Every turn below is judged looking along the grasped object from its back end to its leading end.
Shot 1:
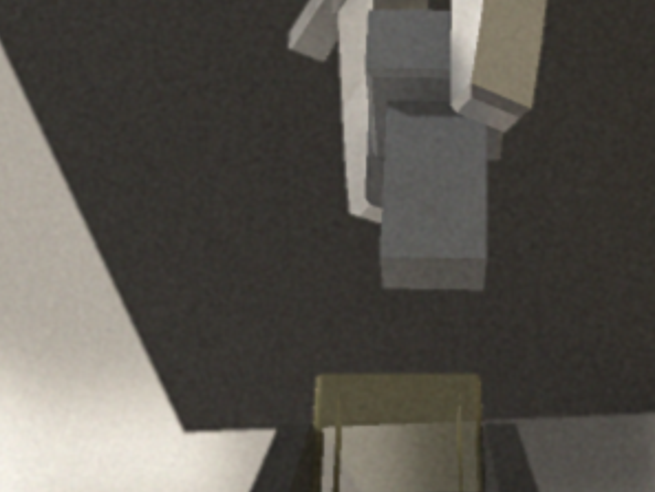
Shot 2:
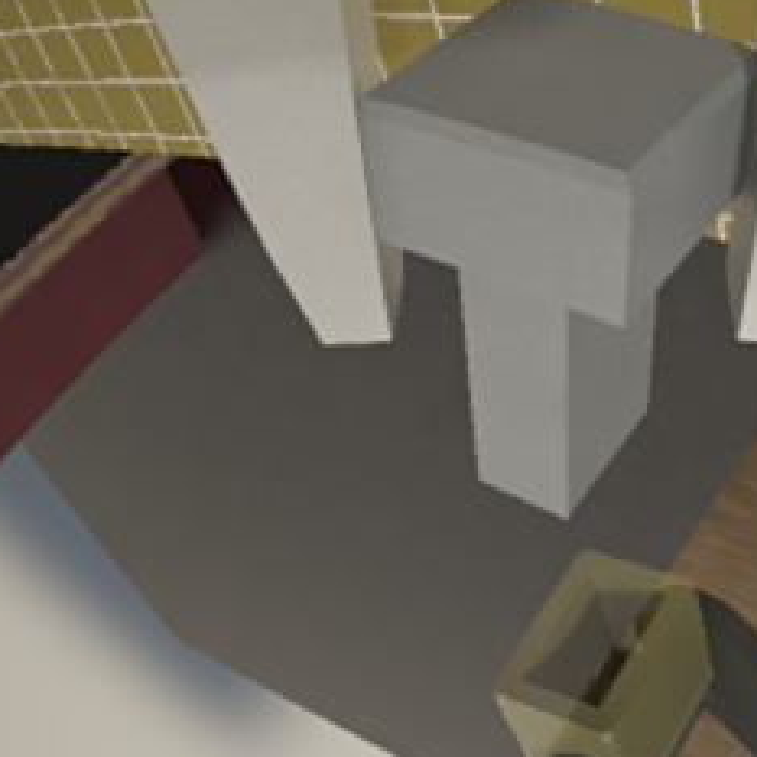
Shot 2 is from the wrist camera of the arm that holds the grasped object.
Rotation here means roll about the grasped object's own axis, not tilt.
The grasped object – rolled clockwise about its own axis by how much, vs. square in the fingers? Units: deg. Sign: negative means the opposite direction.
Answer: 30
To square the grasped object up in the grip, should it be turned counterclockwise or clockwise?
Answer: counterclockwise
